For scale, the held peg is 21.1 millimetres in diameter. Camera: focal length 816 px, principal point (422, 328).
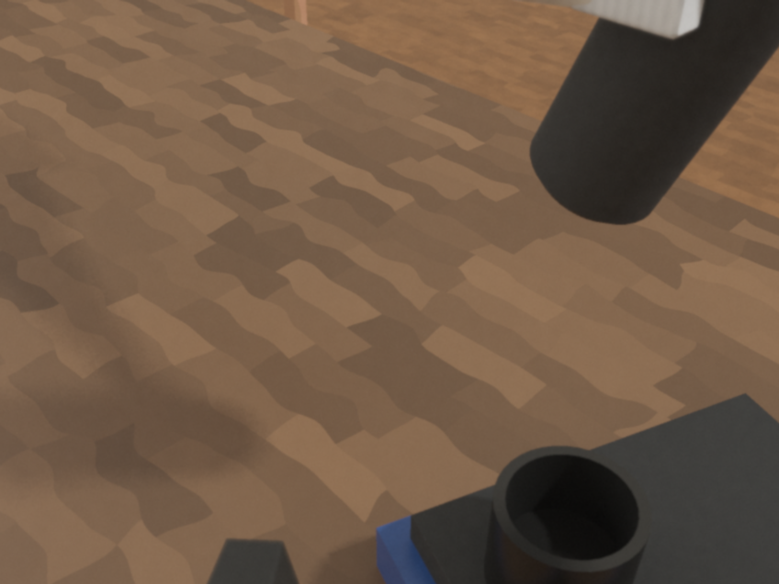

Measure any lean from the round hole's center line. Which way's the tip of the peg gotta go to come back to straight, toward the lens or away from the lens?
Toward
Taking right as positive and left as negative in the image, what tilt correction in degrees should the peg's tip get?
19°
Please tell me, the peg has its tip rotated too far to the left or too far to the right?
Too far to the left.
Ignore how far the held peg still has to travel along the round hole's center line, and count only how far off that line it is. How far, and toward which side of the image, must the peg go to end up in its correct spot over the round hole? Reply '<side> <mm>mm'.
right 7.3mm
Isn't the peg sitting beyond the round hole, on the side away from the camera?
Yes
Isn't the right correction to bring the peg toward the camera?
Yes
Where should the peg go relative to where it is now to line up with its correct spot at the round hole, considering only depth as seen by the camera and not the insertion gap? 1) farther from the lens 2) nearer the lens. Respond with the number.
2
